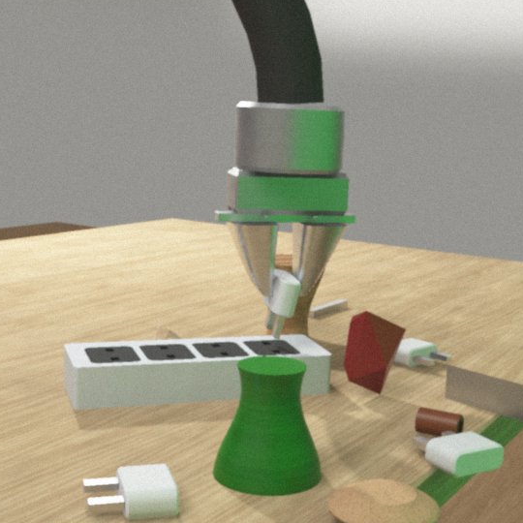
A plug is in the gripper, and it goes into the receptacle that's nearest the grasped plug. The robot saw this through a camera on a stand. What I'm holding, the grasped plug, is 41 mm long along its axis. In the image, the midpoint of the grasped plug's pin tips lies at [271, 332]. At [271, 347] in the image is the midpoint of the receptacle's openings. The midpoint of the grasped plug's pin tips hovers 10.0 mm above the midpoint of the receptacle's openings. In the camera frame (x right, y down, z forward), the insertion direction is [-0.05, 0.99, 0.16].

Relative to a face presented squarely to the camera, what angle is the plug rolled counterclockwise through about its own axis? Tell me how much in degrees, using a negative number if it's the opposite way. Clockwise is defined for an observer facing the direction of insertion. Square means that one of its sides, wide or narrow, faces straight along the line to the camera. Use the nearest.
18
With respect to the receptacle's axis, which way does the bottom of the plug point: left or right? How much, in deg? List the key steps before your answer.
Bottom at [271, 332]
30 mm back along its center line: [282, 291]
If it were straight, that would be at [273, 290]
The difference has a component of 8.5 px right
At about 1.45 px/mm, that's 8.5 / 1.45 = 5.9 mm
Its top leans asin(5.9 / 30) = 11° that way, so its bottom points left
=> 11° left
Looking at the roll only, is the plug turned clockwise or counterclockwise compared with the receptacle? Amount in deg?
4° clockwise
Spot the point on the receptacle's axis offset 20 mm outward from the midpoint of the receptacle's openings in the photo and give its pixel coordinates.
[272, 319]
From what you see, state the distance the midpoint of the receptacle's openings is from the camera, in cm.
65.5 cm
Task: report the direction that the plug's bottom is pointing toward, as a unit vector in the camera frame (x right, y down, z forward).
[-0.24, 0.96, 0.17]
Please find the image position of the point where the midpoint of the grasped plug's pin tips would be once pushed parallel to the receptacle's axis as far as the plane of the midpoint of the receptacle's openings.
[271, 346]
